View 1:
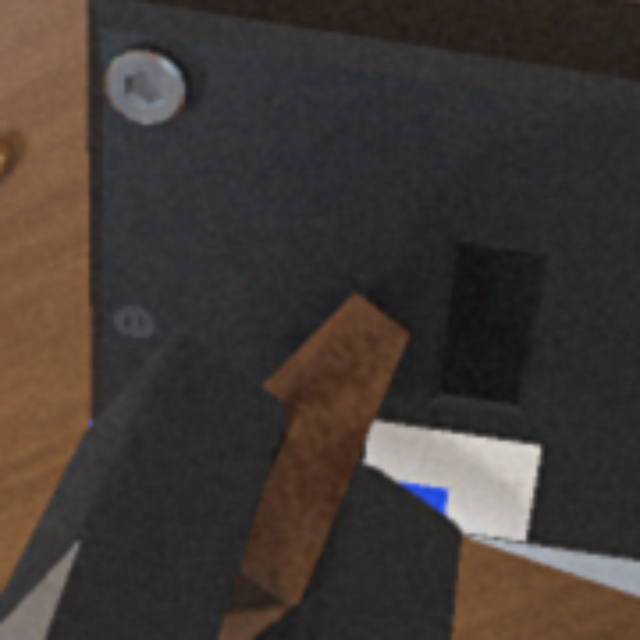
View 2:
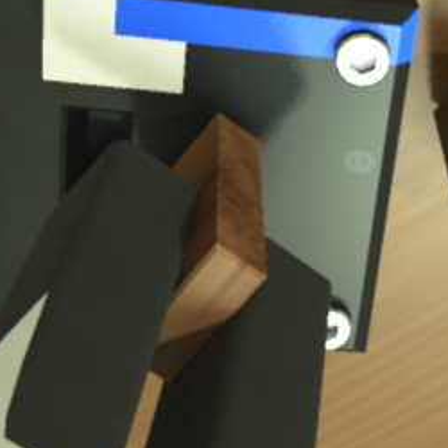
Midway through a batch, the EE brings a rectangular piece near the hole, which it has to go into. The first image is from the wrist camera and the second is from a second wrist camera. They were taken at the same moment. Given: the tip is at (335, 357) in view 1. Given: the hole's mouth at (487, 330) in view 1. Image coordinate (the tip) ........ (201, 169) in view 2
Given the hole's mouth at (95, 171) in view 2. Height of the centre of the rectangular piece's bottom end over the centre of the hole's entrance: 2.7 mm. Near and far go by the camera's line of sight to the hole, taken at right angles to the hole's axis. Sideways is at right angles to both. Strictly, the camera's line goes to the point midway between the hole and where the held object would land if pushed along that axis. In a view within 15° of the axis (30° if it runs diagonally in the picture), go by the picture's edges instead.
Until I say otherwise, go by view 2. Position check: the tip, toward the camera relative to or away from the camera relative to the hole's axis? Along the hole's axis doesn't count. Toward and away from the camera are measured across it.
toward
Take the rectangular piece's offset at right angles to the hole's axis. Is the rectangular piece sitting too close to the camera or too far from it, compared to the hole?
Too close
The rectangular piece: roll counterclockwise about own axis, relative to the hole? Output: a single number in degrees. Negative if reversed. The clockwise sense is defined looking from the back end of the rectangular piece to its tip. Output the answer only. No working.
-33
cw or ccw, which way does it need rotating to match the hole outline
ccw
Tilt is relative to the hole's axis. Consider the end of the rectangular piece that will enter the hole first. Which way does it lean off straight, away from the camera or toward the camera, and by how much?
Away from the camera, 5°
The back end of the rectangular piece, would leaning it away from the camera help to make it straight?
Yes
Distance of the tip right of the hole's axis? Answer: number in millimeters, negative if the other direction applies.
10.8
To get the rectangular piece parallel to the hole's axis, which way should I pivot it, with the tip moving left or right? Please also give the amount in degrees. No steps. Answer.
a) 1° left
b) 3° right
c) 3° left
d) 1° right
b
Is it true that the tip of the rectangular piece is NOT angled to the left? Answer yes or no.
no
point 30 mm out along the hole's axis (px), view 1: (436, 578)
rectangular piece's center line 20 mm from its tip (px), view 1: (256, 526)
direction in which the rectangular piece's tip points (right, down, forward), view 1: [0.15, -0.53, 0.83]
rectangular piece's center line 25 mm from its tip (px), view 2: (195, 287)
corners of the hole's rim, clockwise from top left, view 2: (66, 110), (128, 116), (122, 230), (63, 224)
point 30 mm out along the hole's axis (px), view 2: (29, 337)
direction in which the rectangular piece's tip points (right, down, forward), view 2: [-0.15, -0.34, 0.93]
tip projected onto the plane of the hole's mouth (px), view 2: (203, 158)
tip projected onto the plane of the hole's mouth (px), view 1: (342, 339)
